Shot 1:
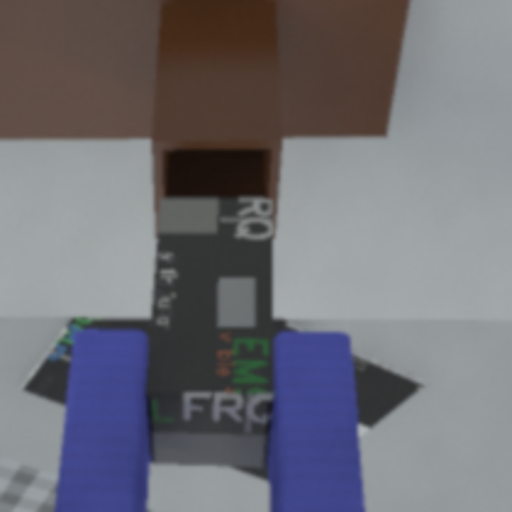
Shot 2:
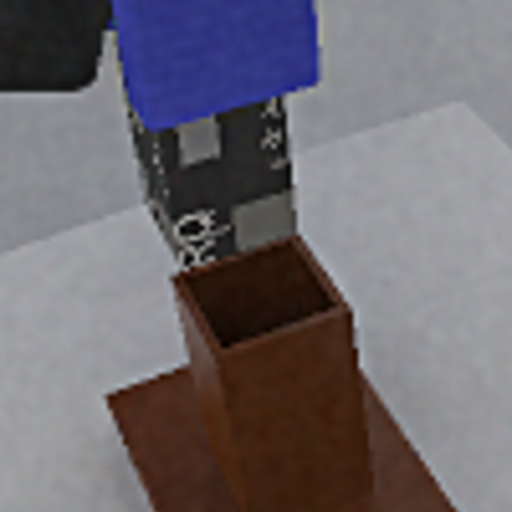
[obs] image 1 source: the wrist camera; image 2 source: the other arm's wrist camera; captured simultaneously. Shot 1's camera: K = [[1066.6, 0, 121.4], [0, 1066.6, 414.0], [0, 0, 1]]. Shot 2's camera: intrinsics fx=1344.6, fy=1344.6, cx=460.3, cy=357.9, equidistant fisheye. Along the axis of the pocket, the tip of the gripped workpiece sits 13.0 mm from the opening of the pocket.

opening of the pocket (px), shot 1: x=215, y=191
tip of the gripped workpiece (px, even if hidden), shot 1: x=215, y=235
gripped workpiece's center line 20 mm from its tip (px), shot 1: x=211, y=344
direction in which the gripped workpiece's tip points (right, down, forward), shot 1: [0.07, -0.81, 0.59]
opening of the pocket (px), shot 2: x=258, y=292
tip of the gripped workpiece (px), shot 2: x=220, y=222
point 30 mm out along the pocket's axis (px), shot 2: x=225, y=99
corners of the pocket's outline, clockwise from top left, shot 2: x=182, y=278, x=291, y=240, x=337, y=307, x=222, y=349
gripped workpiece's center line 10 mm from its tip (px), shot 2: x=210, y=156
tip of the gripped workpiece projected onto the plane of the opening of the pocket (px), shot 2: x=235, y=300
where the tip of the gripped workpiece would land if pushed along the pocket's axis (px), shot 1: x=215, y=174

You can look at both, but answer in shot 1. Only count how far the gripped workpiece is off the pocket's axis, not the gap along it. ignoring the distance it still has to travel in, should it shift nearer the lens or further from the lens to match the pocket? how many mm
further from the lens, 3.2 mm

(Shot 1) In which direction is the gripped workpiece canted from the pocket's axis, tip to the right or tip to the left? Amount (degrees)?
0.9° right

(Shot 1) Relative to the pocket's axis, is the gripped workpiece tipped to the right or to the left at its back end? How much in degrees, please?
0.9° left

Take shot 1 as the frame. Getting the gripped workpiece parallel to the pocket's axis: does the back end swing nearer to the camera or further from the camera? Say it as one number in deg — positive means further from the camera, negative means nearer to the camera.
-1.5
